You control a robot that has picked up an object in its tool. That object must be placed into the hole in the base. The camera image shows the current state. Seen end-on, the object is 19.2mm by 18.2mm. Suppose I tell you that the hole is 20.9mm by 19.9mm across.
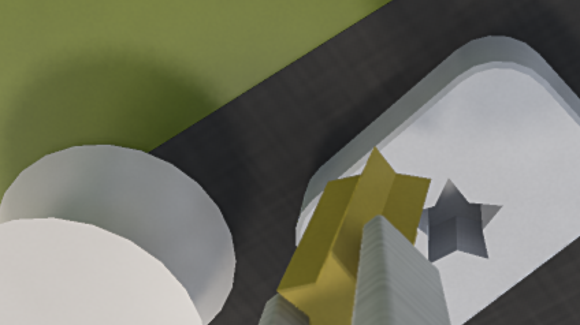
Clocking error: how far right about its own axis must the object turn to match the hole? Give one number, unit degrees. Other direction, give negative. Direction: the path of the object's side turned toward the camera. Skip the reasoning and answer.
-1.1
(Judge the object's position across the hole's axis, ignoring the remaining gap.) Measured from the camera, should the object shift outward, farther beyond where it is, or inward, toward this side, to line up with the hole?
Outward
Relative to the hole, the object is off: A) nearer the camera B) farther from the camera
A
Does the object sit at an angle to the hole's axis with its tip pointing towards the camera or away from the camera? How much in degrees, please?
2.3° towards
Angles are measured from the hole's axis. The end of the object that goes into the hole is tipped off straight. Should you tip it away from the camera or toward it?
away
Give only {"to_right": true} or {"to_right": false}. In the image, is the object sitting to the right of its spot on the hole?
{"to_right": false}
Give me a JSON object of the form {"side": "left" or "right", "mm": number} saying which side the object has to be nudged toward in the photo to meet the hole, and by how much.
{"side": "right", "mm": 14}
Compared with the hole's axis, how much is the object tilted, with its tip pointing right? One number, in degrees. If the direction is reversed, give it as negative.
6.9
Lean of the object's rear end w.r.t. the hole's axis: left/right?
left
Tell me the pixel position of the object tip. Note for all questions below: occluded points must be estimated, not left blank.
(381, 194)
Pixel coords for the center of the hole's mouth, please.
(454, 225)
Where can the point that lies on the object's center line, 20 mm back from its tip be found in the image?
(361, 250)
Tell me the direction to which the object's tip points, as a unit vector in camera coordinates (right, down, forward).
[0.12, -0.48, 0.87]
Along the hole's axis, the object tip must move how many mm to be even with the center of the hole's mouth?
19 mm
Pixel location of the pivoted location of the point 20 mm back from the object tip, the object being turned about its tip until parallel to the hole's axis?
(375, 247)
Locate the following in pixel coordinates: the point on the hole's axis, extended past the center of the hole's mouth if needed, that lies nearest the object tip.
(455, 271)
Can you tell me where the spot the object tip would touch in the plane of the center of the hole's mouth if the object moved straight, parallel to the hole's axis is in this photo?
(386, 152)
